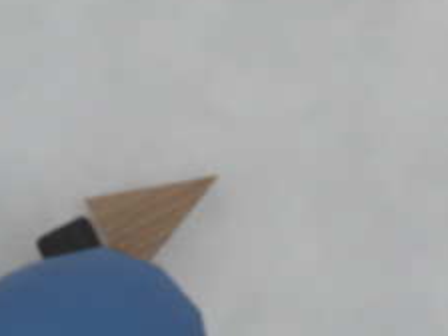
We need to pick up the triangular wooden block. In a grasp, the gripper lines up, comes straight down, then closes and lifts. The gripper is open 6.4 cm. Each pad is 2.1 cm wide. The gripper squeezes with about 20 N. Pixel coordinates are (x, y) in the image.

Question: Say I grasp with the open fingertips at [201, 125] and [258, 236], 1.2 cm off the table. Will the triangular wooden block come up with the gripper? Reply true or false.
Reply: true
